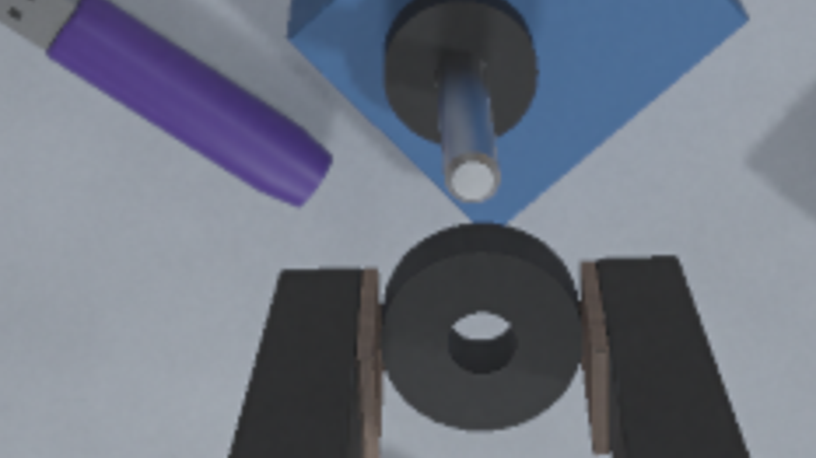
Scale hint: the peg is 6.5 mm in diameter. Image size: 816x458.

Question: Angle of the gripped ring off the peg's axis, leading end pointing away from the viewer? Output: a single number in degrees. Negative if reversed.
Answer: 0
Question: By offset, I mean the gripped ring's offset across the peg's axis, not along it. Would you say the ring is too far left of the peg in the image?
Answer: Yes
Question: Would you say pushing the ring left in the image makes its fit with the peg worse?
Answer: Yes
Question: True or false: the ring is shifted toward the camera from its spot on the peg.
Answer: False
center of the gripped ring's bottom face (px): (480, 310)
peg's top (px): (472, 180)
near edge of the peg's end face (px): (470, 162)
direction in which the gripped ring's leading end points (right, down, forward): [-0.02, -0.42, 0.91]
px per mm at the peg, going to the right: 8.7
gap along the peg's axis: 2.7 cm
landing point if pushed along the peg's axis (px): (469, 202)
